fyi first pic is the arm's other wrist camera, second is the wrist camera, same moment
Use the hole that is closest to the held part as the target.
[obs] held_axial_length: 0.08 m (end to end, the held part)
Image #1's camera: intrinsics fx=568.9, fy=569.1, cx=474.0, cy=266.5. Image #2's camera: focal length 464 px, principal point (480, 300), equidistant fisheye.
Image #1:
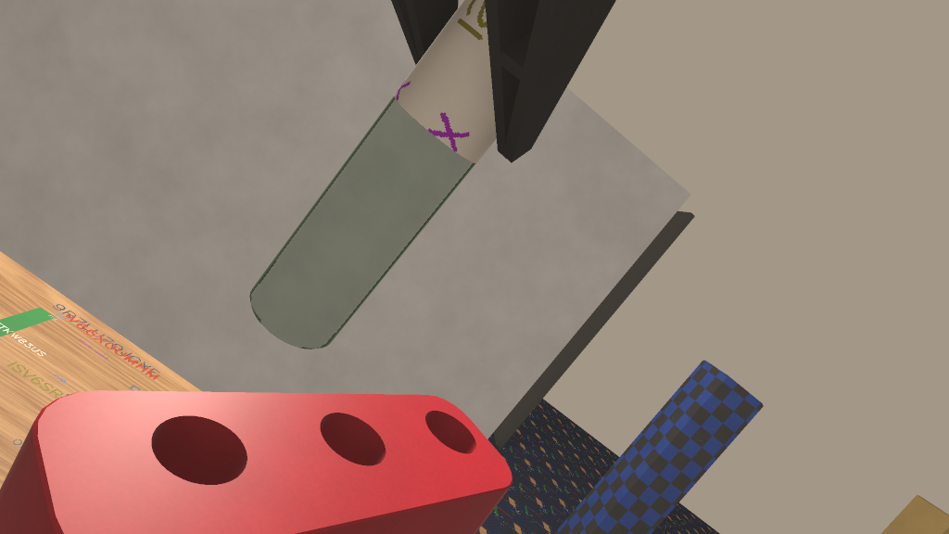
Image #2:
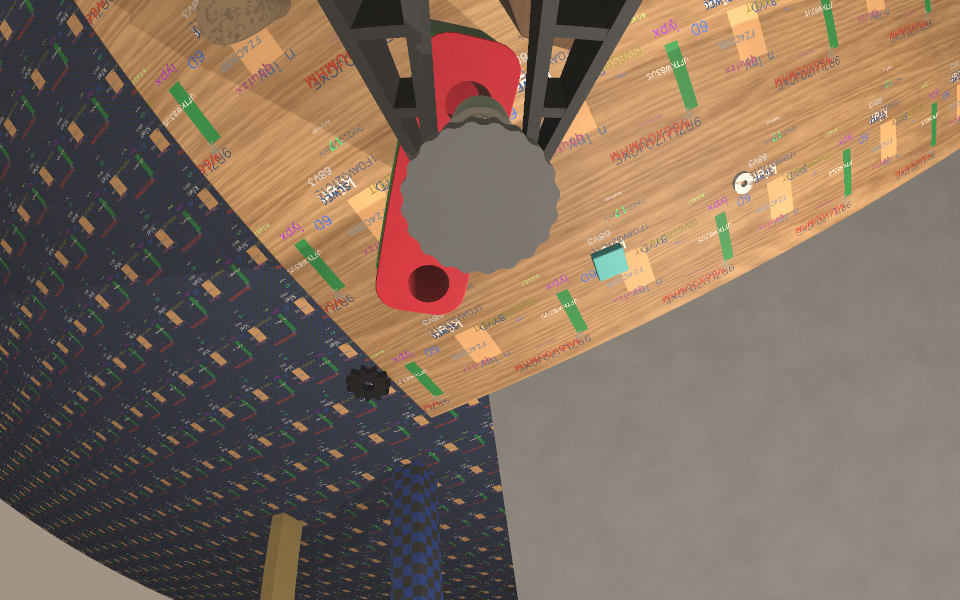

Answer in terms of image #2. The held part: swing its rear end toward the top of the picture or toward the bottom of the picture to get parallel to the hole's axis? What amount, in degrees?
Up, 0.3 degrees

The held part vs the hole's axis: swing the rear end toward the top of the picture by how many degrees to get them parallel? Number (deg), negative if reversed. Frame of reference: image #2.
0.3

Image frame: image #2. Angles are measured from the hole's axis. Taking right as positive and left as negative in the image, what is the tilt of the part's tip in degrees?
7.5°

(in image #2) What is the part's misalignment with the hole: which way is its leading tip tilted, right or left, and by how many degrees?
Right, 7.5 degrees

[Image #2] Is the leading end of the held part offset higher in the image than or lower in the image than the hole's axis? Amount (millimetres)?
Lower, 3.0 mm

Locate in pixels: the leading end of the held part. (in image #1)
(290, 318)

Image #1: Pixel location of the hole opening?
(201, 448)

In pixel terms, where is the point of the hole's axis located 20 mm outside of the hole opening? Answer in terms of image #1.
(255, 356)

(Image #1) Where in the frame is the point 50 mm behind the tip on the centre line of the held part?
(480, 71)

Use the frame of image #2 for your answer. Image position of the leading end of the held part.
(479, 121)

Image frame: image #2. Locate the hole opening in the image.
(468, 103)

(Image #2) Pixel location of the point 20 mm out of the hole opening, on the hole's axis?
(476, 108)

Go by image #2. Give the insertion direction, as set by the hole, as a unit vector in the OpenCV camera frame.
[-0.13, -0.47, 0.87]

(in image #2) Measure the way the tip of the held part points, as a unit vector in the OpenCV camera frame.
[0.00, -0.48, 0.88]

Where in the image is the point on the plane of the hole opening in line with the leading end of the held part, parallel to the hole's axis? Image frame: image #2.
(469, 112)

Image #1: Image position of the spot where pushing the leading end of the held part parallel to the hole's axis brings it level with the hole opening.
(216, 443)
